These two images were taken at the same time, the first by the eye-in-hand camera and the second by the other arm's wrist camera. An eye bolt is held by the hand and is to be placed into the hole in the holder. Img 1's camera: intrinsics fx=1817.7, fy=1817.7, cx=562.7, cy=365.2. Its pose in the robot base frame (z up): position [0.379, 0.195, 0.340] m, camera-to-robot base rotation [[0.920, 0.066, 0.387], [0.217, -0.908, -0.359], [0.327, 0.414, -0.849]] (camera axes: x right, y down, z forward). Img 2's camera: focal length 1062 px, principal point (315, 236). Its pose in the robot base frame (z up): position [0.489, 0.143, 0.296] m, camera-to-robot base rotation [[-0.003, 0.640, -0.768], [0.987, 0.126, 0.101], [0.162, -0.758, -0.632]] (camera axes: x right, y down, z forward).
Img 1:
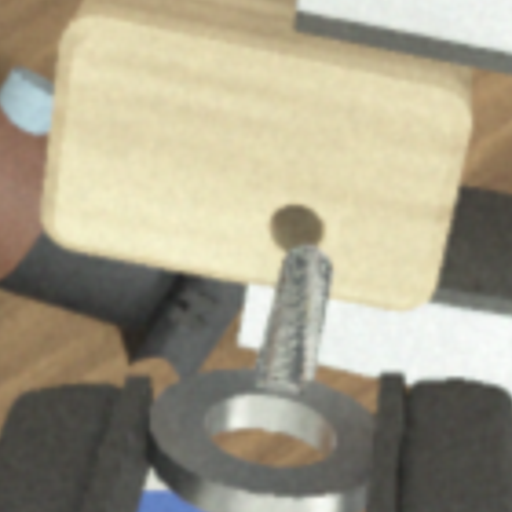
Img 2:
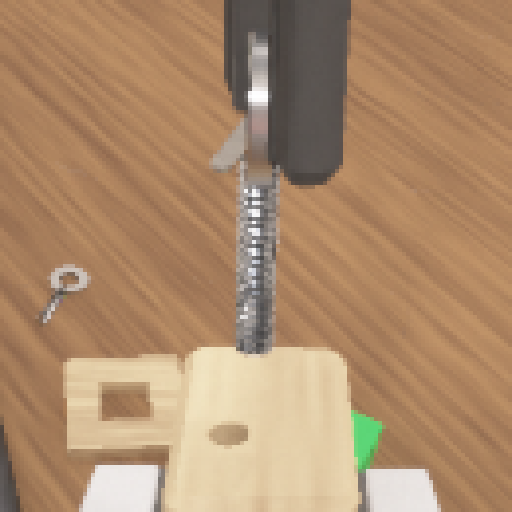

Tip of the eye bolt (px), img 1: (307, 268)
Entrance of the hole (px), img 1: (296, 230)
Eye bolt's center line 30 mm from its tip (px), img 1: (259, 485)
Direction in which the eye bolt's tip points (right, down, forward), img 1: [-0.03, -0.47, 0.88]
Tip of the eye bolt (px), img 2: (253, 348)
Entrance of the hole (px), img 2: (228, 433)
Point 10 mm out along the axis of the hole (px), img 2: (229, 353)
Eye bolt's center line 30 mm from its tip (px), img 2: (262, 61)
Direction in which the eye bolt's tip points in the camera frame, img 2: [-0.05, 0.92, 0.40]
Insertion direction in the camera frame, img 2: [-0.04, 0.91, 0.41]
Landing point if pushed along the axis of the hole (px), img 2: (252, 441)
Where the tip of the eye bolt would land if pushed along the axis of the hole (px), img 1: (319, 204)
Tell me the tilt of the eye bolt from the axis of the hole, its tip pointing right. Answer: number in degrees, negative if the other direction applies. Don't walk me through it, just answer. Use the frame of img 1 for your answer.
1
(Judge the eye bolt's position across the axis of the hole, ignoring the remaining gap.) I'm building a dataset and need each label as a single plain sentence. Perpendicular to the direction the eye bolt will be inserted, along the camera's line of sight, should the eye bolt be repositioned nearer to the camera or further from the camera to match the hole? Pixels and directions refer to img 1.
It should be repositioned further from the camera.
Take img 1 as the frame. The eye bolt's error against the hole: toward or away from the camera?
Toward
